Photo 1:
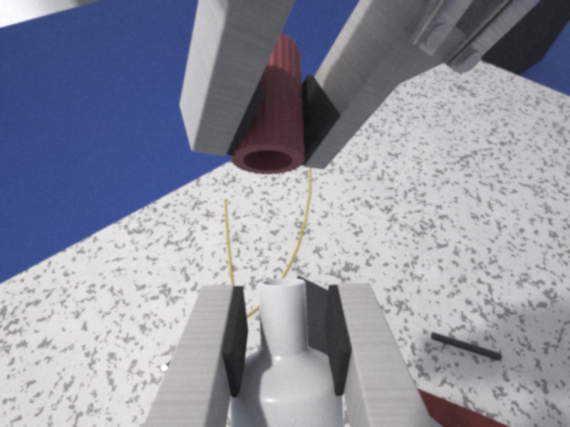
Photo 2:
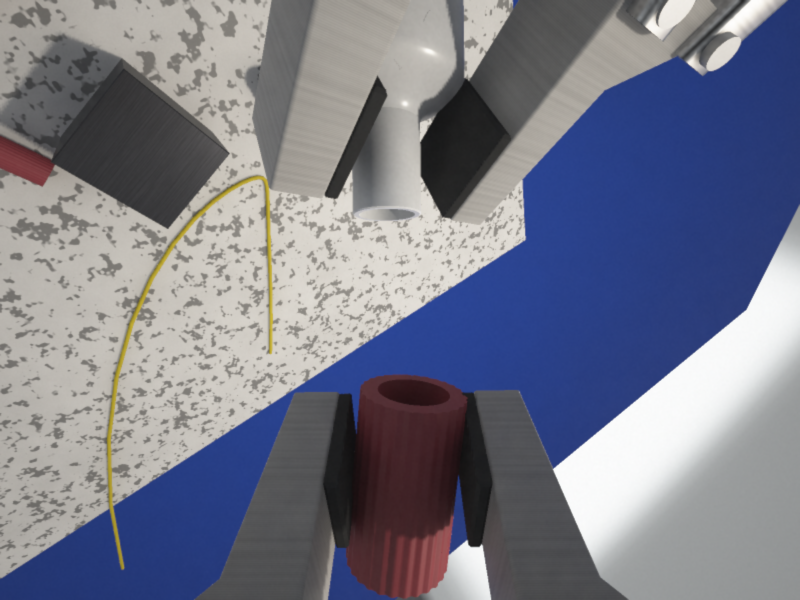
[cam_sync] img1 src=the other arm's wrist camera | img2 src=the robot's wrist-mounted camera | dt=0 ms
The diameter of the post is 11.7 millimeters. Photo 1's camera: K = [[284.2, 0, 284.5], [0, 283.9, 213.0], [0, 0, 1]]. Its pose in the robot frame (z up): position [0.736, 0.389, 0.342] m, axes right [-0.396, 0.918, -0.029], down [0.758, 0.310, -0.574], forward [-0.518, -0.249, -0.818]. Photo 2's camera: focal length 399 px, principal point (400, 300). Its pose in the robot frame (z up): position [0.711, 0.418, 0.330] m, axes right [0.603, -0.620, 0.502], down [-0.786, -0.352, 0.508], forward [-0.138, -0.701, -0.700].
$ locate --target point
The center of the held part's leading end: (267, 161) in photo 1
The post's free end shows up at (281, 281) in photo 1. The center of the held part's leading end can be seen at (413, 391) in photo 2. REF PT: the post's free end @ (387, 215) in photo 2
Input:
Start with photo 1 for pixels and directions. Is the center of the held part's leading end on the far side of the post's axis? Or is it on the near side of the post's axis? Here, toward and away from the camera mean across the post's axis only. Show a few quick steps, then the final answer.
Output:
Photo 1: leading end at (267, 161), post at (281, 281)
Photo 2: leading end at (413, 391), post at (387, 215)
Let g be the gap along the axis, d the offset away from photo 1's camera, and s the offset to the right in photo 1
s ≈ -2.3 mm
In photo 1 it looks 28.8 mm out along the axis: 0.99 g + 0.16 d = 28.8
In photo 2 it looks 4.1 mm across the axis (right is positive): -0.52 d - 0.86 s = 4.1
Solving: g = 29.8 mm, d = -4.1 mm
Answer: near side
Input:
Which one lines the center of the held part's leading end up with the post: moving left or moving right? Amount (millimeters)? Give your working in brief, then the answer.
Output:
Leading end at (267, 161), post at (281, 281)
Gap along the axis ≈ 29.9 mm
Pushed straight on, it lands at (272, 285)
Its miss has a component of 9.5 px left
Scale that way ≈ 4.11 px/mm
Offset = 9.5 / 4.11 = 2.3 mm
Answer: right, 2.3 mm
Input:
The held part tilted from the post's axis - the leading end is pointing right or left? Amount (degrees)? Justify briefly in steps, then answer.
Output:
Leading end at (267, 161)
20 mm back along its center line: (267, 90)
If it were straight, that would be at (264, 82)
The difference has a component of 2.3 px right
At about 3.92 px/mm, that's 2.3 / 3.92 = 0.6 mm
Its tail end leans asin(0.6 / 20) = 2° that way, so its leading end points left
Answer: left, 2°
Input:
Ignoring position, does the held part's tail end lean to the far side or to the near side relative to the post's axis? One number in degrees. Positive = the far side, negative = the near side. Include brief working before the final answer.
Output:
If it were straight, the held part would be seen about 105° from end-on
It's seen about 114° from end-on
Its tail end leans 114 - 105 = 9° to the far side, so its leading end points to the near side
Answer: 9
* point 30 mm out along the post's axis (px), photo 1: (277, 164)
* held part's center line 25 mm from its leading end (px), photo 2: (399, 529)
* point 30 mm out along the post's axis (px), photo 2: (389, 389)
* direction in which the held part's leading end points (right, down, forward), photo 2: [0.10, -0.99, -0.12]
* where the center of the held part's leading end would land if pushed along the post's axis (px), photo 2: (411, 212)
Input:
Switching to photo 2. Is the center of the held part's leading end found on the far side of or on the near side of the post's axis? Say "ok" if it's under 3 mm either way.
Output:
ok
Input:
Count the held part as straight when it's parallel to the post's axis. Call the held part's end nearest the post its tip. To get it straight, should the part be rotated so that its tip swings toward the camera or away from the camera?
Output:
Away from the camera
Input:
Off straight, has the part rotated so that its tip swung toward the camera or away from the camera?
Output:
Toward the camera
